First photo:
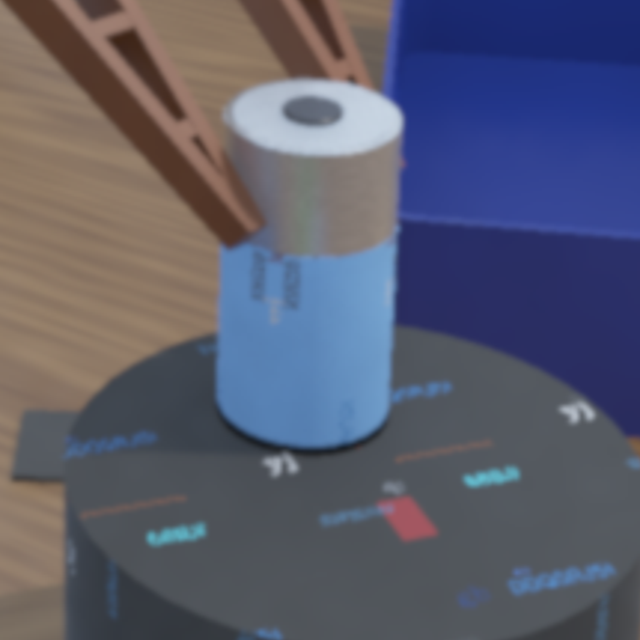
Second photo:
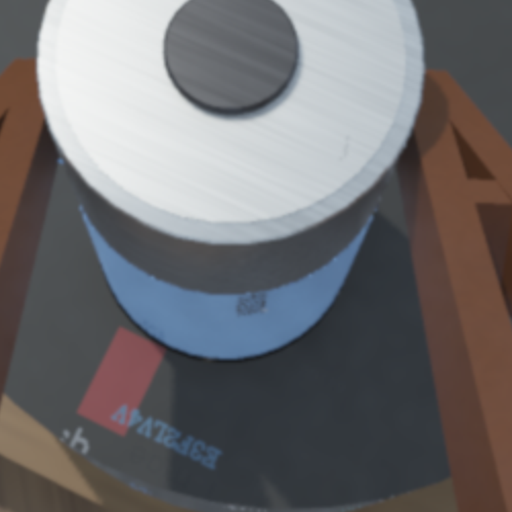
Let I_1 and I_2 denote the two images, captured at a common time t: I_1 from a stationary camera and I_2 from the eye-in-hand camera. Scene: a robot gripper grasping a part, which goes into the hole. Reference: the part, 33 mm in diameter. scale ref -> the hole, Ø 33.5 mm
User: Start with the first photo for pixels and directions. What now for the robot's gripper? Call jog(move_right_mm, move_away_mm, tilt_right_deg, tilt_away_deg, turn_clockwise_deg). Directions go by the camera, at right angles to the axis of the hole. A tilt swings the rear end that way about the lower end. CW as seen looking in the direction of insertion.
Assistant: jog(0.0, 0.1, 0, 0, 0)
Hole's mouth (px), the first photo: [301, 408]
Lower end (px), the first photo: [302, 400]
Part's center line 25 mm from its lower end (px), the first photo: [306, 286]
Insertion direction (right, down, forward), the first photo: [0.01, 0.95, 0.30]
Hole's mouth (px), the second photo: [225, 234]
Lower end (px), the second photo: [225, 230]
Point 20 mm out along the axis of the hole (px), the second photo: [226, 193]
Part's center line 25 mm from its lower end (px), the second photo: [227, 175]
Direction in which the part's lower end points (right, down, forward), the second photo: [0.00, 0.36, 0.93]
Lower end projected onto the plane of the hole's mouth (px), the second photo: [225, 233]
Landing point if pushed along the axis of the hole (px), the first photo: [301, 408]
